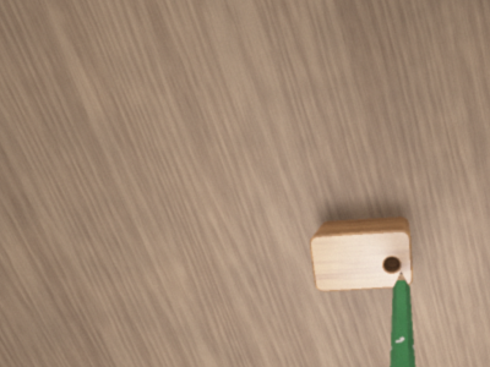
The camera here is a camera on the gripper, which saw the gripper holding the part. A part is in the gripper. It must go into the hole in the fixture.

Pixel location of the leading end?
x=401, y=272
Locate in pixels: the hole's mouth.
x=391, y=265
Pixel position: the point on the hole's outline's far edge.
x=391, y=272
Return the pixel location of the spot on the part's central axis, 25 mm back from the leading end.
x=401, y=289
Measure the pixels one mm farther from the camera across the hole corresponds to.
1.5
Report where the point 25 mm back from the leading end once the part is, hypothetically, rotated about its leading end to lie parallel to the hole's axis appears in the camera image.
x=401, y=289
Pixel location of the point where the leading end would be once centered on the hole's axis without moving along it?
x=391, y=265
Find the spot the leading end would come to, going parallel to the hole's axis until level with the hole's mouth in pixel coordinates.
x=401, y=272
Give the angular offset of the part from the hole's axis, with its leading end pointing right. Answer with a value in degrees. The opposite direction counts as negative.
0
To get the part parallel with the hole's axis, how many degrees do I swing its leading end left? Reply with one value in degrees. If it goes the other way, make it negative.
0
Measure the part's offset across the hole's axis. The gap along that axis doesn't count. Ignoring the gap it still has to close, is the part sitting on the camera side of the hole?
No
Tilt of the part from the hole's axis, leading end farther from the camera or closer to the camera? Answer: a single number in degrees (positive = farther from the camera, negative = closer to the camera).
0
